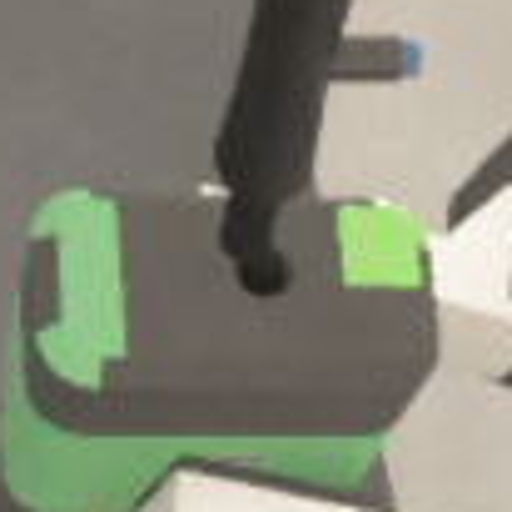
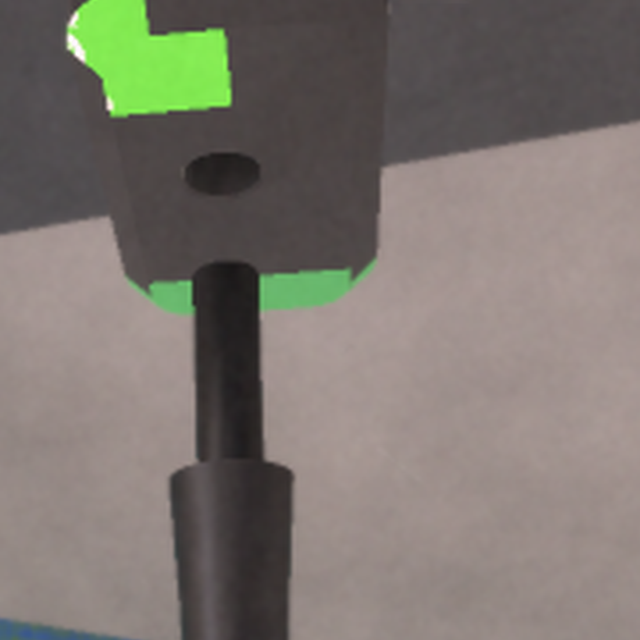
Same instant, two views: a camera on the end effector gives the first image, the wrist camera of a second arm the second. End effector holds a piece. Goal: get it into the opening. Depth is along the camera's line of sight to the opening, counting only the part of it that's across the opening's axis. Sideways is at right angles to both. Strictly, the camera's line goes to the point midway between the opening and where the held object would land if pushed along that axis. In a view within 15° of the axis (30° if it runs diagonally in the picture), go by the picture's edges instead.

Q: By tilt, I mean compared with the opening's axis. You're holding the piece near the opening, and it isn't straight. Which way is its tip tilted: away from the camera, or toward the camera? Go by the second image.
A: toward
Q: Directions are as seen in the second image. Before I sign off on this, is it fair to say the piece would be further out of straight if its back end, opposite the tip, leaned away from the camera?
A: Yes
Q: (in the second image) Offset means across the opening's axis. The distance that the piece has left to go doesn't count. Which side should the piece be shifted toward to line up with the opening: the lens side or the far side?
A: the lens side
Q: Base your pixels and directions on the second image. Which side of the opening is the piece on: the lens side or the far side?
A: the far side
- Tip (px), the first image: (244, 239)
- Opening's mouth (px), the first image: (263, 270)
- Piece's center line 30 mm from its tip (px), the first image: (287, 65)
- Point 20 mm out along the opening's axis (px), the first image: (310, 166)
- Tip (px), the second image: (225, 274)
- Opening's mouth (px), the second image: (222, 177)
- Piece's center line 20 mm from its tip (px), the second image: (232, 545)
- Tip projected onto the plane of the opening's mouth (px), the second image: (224, 201)
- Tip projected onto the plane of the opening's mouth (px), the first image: (231, 268)
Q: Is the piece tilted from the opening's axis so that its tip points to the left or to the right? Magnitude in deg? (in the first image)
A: Right, 4 degrees
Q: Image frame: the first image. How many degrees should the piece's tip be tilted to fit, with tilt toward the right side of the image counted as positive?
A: -4°
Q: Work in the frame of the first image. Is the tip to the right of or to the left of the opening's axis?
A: Left
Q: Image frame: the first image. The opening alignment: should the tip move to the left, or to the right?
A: Right
